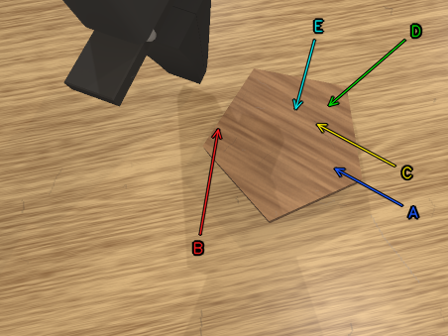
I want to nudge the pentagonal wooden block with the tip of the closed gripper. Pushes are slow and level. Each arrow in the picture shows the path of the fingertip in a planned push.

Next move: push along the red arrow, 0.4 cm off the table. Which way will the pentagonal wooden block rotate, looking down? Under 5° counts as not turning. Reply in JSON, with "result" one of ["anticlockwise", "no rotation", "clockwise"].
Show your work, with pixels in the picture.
The push goes from [200, 234] to [218, 129].
In the picture, it goes mostly up.
The center of mass is at [286, 141].
The push's line passes left of the center of mass.
Pushing up, left of the center of mass, turns it clockwise.
Answer: {"result": "clockwise"}
